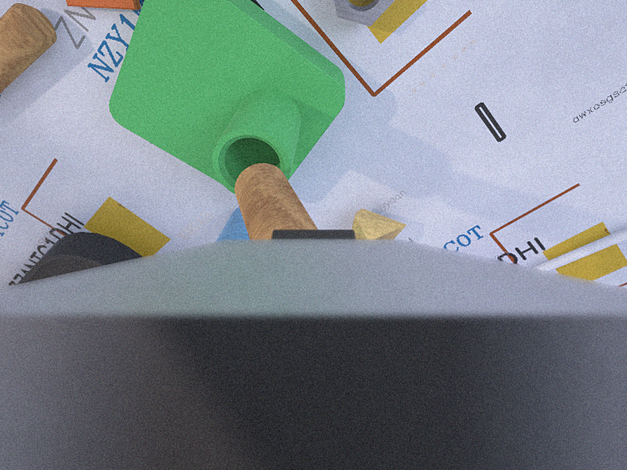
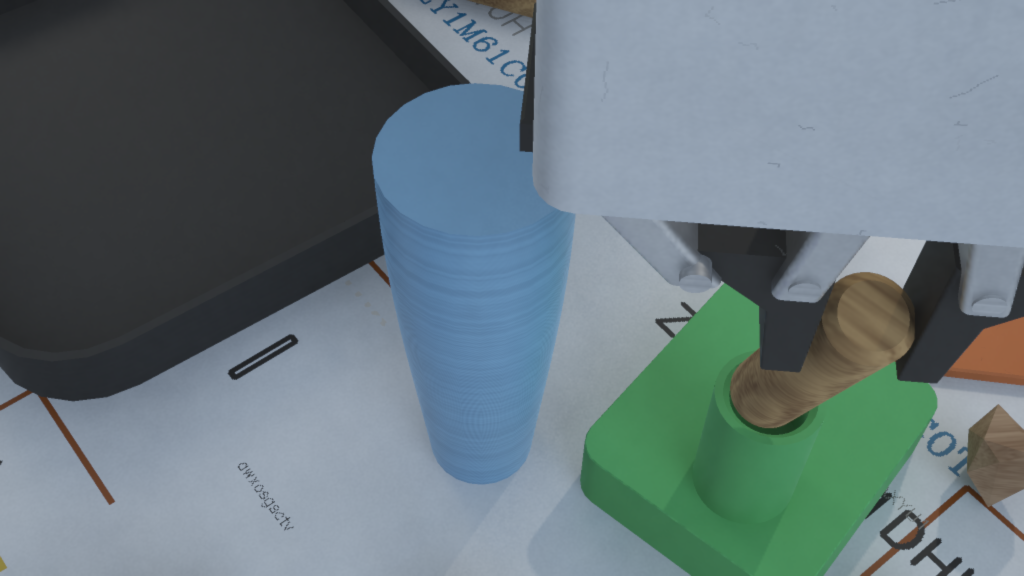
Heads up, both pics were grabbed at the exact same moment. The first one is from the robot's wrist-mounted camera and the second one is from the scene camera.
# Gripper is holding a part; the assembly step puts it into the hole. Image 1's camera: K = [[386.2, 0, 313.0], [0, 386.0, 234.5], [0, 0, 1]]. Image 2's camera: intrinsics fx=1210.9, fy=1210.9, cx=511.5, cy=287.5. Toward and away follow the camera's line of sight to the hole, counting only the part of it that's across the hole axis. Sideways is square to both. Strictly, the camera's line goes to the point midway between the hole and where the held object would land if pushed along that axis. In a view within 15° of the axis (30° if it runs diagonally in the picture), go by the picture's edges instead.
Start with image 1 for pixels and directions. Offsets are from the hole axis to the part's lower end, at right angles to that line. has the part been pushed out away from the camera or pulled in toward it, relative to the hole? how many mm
pushed out away from the camera, 1.0 mm

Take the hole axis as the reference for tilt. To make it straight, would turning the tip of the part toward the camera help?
Yes

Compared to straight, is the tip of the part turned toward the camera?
No

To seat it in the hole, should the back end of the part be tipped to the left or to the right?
left

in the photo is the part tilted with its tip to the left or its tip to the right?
left
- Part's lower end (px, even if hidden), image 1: [260, 185]
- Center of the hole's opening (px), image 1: [251, 166]
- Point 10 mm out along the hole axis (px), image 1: [244, 184]
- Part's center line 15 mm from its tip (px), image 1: [271, 210]
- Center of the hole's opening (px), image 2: [770, 396]
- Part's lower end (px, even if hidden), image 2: [764, 392]
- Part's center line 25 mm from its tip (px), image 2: [801, 366]
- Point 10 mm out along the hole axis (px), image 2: [779, 369]
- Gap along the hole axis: 6.4 mm
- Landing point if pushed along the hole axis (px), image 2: [758, 409]
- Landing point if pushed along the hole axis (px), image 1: [263, 174]

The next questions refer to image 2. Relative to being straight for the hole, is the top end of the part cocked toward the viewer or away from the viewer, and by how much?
Toward the viewer, 19°

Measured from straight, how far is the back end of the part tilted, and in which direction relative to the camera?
19°, toward the camera

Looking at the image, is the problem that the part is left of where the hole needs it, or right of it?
It's left of it.

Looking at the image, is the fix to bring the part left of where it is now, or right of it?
The fix is to bring it right.
